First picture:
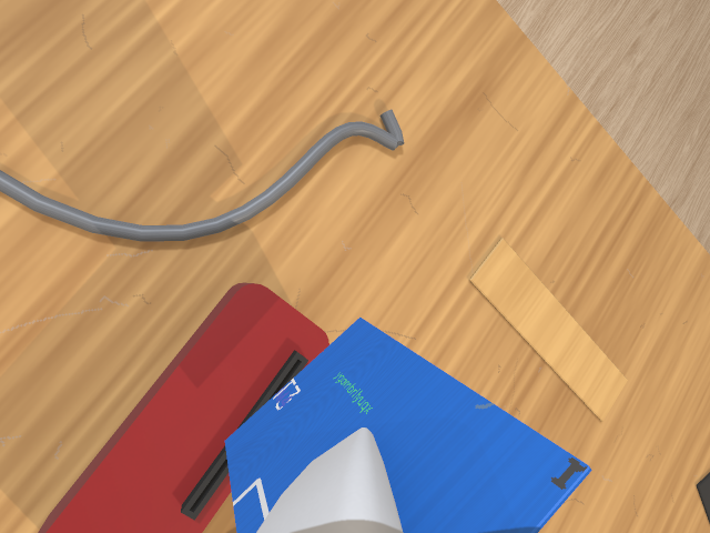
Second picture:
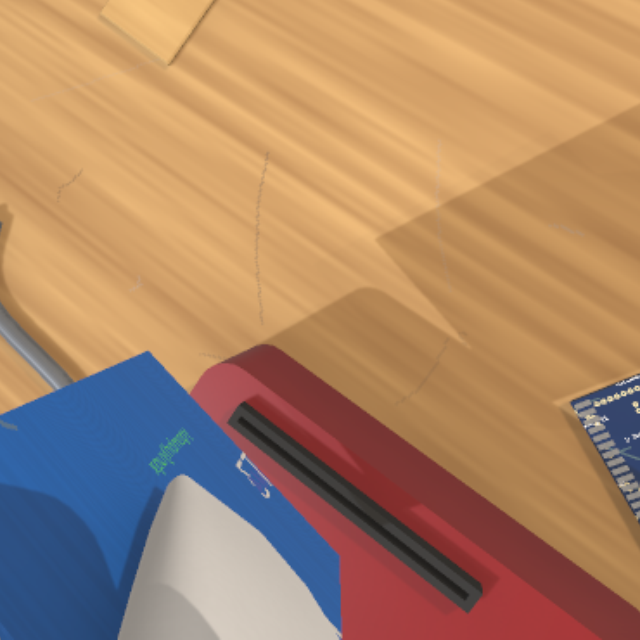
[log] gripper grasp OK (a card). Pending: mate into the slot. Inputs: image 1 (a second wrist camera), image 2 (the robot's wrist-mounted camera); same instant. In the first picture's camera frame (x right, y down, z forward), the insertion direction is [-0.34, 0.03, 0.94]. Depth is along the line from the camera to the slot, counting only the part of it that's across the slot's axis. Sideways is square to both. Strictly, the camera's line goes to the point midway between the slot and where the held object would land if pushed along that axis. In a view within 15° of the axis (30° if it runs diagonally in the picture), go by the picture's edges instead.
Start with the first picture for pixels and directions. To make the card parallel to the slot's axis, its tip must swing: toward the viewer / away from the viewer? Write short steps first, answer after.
If it were straight, the card would be seen about 17° from end-on
It's seen about 25° from end-on
Its back end leans 25 - 17 = 8° away from the viewer, so its tip points toward the viewer
=> Away

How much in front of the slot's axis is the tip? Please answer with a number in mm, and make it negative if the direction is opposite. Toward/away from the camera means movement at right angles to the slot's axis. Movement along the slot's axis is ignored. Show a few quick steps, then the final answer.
The first picture: tip at (295, 377), slot at (248, 432)
The second picture: tip at (238, 450), slot at (346, 502)
Let g be the gap along the axis, d the offset away from the first picture's camera, and s the offset to the right in the first picture
s ≈ 20.4 mm
In the first picture it looks -9.3 mm out along the axis: 0.34 g + 0.92 d - 0.19 s = -9.3
In the second picture it looks 0.4 mm out along the axis: 0.35 g - 0.77 d - 0.54 s = 0.4
Solving: g = 10.8 mm, d = -9.9 mm
=> 9.9

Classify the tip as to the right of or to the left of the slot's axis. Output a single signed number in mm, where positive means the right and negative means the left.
20.4

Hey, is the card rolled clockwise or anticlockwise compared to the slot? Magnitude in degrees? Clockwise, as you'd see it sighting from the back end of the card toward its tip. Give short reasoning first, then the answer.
Across its tip, its midline runs from (229, 437) to (357, 320)
Matched to the slot, that would run from (241, 447) to (347, 310)
So it's rolled about 11° clockwise
=> Clockwise, 11 degrees
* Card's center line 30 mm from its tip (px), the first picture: (322, 422)
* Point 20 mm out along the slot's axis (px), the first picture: (256, 456)
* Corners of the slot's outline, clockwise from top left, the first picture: (296, 360), (300, 363), (195, 510), (190, 507)
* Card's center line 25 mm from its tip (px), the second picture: (218, 490)
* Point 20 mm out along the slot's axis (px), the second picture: (331, 540)
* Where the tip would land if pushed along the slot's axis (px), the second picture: (253, 436)
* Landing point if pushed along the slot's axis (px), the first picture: (288, 370)
